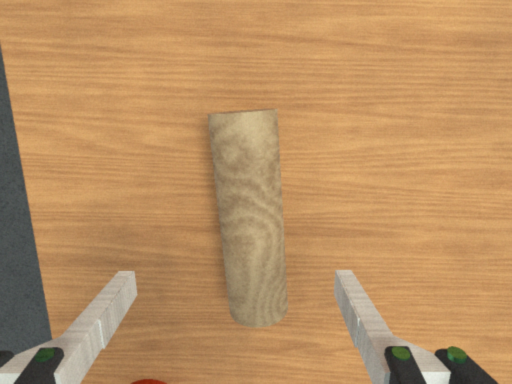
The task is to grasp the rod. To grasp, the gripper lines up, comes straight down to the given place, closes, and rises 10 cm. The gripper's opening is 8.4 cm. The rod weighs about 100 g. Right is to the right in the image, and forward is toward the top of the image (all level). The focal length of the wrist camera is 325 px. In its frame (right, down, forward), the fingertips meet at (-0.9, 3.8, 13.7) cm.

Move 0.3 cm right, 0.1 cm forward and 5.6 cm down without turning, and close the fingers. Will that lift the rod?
No.

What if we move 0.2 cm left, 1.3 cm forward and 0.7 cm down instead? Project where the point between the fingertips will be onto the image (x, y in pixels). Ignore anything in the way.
(231, 247)

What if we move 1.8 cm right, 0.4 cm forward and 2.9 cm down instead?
(274, 243)
